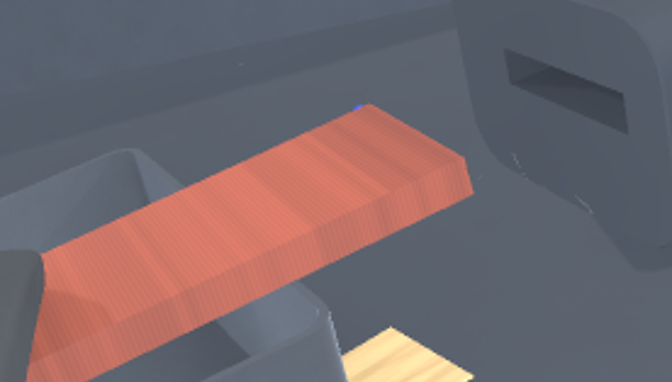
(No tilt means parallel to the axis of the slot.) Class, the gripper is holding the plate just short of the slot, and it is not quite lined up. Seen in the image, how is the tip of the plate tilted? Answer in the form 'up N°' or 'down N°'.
up 3°

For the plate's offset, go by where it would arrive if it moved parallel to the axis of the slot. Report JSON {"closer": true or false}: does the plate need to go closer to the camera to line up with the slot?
{"closer": true}

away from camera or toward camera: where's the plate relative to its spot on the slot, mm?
away from camera, 6 mm
